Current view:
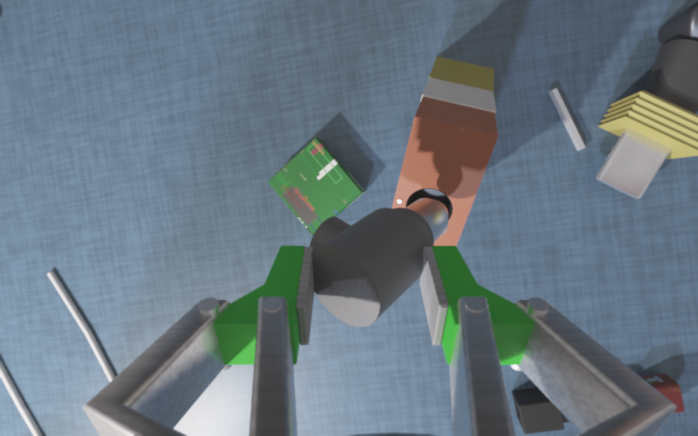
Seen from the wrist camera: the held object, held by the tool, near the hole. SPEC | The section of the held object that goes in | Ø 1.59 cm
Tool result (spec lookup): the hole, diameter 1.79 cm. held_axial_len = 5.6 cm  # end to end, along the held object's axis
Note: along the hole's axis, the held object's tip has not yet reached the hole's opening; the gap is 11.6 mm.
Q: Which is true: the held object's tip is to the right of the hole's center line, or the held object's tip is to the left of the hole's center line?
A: right
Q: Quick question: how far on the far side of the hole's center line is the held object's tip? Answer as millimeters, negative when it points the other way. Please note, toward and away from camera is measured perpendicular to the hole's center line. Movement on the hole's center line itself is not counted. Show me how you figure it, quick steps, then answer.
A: Tip at (436, 212), hole at (428, 208)
Gap along the axis ≈ 11.6 mm
Pushed straight in, it lands at (438, 197)
Its miss has a component of 12.4 px to the near side
Scale that way ≈ 2.16 px/mm
Offset = 12.4 / 2.16 = 5.7 mm
Answer: -5.7
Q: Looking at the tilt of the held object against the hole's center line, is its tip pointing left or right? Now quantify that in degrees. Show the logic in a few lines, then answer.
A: Tip at (436, 212)
50 mm back along its center line: (354, 276)
If it were straight, that would be at (421, 302)
The difference has a component of 71.8 px left
At about 3.55 px/mm, that's 71.8 / 3.55 = 20.2 mm
Its tail end leans asin(20.2 / 50) = 24° that way, so its tip points right
Answer: 24° right
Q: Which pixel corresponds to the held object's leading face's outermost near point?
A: (438, 200)
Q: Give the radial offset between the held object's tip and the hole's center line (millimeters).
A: 6.5
